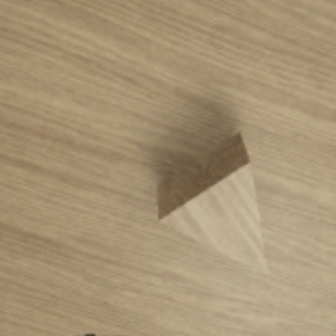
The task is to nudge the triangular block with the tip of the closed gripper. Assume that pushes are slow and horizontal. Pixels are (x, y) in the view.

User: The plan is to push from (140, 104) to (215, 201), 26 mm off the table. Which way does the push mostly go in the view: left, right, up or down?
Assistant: down

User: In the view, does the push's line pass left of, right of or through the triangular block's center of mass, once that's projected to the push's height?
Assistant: Through it

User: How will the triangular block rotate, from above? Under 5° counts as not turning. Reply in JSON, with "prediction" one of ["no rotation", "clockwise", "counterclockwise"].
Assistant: {"prediction": "no rotation"}
